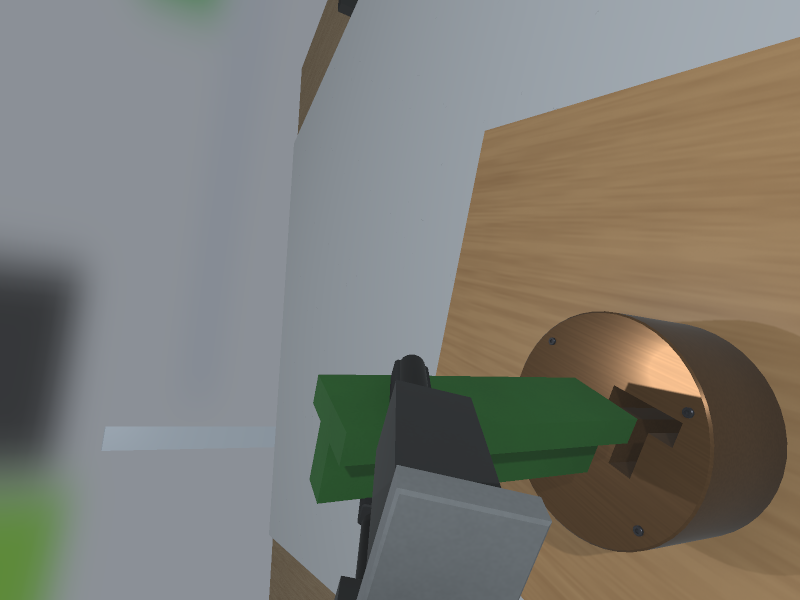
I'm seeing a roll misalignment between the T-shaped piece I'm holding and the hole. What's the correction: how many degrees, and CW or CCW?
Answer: 2.8° CCW

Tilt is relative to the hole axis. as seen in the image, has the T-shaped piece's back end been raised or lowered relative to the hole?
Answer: it's been lowered.

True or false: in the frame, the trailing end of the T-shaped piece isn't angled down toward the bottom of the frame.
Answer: False

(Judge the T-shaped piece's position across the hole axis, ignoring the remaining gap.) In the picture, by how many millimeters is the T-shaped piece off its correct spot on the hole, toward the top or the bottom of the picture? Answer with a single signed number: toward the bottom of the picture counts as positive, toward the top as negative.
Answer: -3.0 mm

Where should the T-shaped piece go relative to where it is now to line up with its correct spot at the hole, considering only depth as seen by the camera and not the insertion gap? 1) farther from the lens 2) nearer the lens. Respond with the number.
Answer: 2

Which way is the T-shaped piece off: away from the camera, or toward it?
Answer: away

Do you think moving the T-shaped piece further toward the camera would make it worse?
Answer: No
